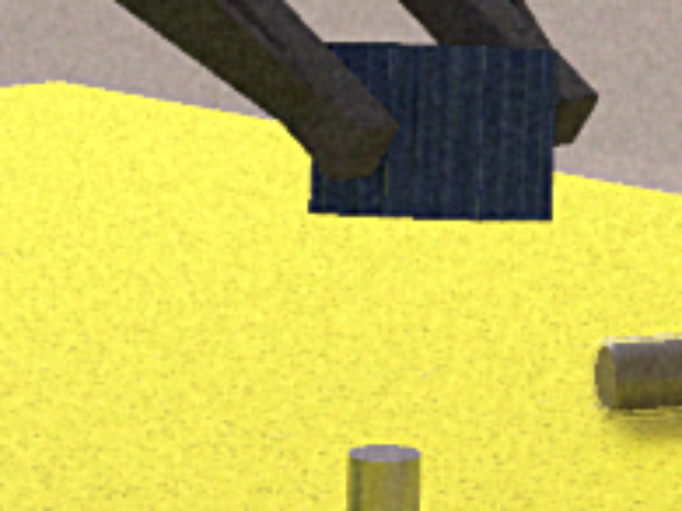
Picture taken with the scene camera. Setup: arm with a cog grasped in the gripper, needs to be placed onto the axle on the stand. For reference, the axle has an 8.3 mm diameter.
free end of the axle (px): (384,453)
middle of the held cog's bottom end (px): (430,217)
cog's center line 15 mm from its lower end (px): (436,82)
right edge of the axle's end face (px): (421,453)
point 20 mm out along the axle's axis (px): (389,276)
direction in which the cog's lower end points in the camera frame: [-0.04, 1.00, -0.06]
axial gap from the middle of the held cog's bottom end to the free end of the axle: 27.0 mm
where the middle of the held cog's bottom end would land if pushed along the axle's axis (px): (423,455)

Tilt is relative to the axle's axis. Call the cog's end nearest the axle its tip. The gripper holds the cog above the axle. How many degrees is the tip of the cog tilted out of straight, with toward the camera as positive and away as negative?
+9°

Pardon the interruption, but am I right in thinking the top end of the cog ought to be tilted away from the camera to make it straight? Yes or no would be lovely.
No

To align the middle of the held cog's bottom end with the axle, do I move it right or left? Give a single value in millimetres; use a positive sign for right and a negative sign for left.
-4.3

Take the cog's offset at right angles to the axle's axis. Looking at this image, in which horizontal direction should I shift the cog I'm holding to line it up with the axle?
To the left.
